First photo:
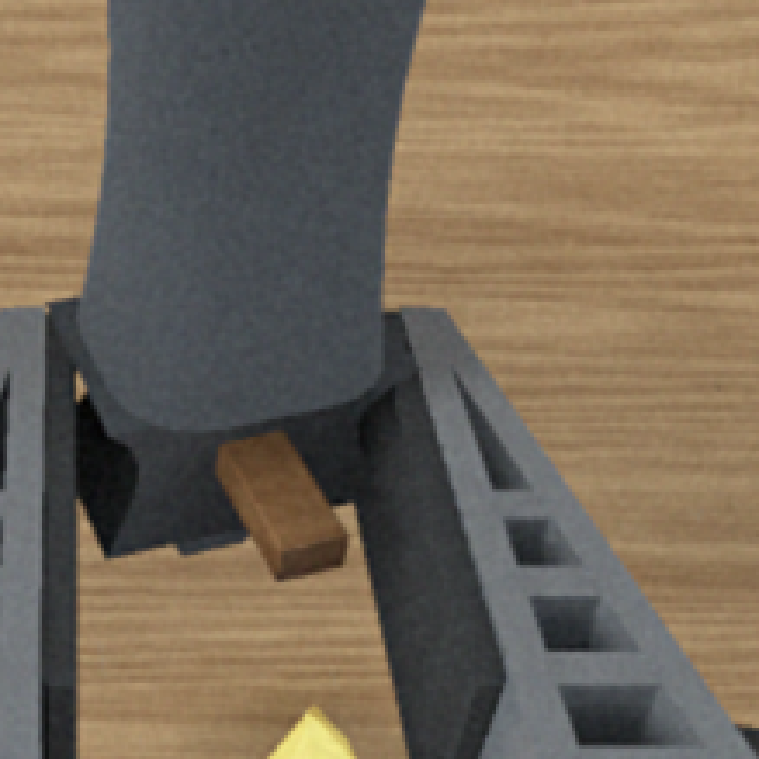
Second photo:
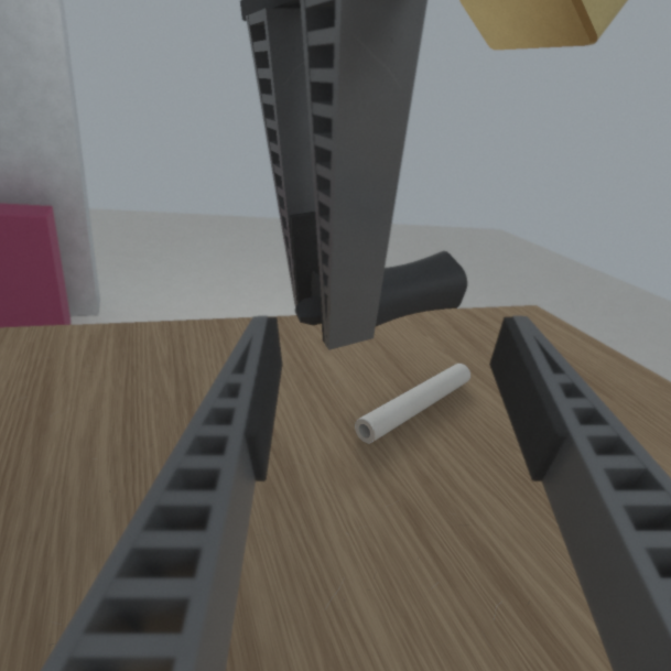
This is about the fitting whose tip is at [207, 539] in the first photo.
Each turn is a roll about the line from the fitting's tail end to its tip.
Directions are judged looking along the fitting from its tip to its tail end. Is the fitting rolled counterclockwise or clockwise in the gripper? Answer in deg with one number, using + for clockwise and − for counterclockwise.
17
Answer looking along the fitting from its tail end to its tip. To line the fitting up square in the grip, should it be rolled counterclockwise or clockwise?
clockwise
